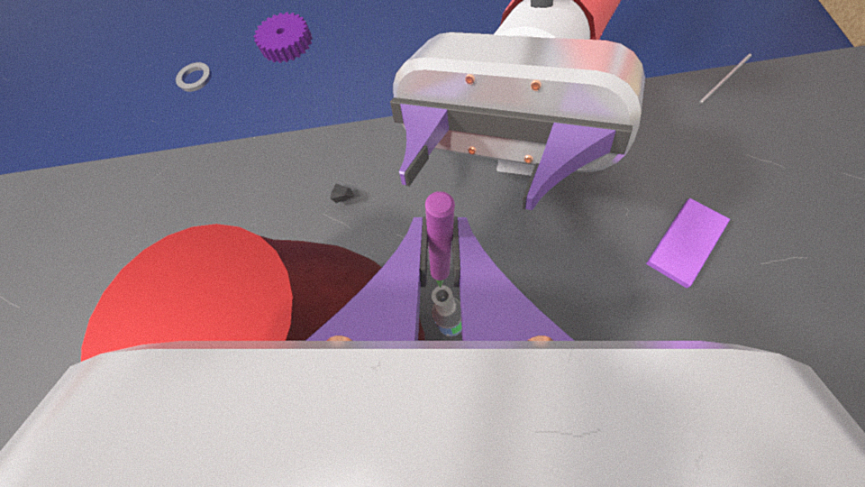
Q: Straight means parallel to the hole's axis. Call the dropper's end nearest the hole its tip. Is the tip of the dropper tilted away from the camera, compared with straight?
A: Yes
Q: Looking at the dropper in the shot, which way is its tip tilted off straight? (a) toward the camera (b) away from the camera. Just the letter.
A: b
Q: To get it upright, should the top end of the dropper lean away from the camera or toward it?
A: away
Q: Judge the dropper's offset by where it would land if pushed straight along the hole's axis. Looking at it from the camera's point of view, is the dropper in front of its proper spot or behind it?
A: behind
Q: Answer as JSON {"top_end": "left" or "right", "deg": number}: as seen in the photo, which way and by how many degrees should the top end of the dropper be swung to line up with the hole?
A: {"top_end": "left", "deg": 4.6}
